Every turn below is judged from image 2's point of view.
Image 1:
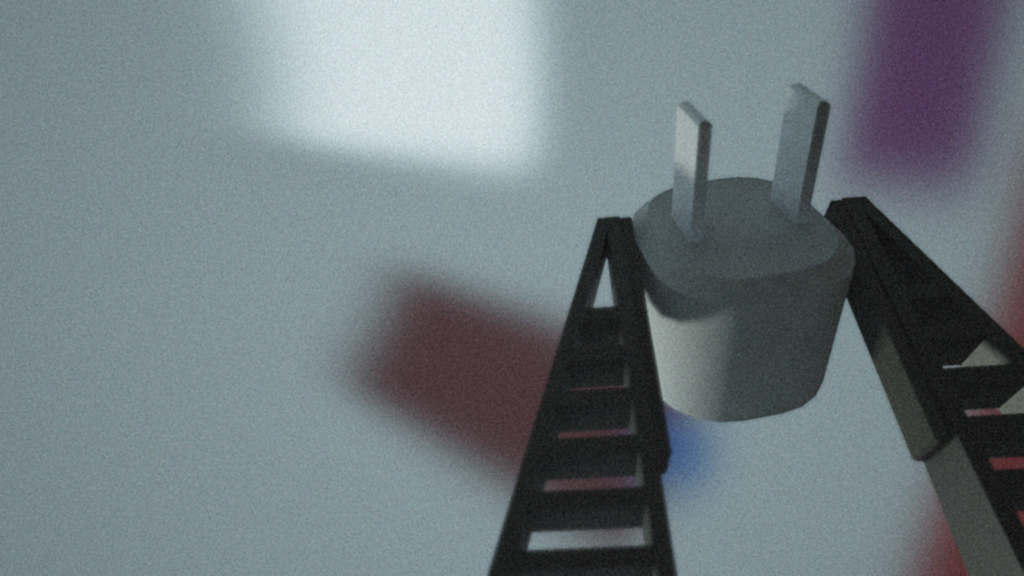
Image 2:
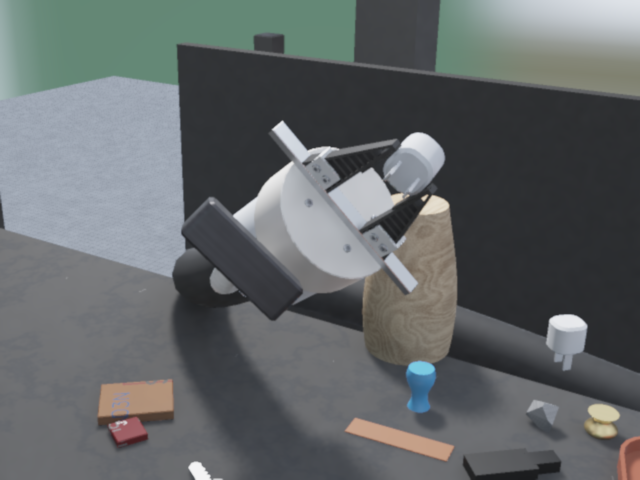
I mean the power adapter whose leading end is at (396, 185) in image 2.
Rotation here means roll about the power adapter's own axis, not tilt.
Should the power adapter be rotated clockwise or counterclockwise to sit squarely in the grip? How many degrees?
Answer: clockwise, 9°
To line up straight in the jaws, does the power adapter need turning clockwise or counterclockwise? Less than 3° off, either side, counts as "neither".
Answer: clockwise
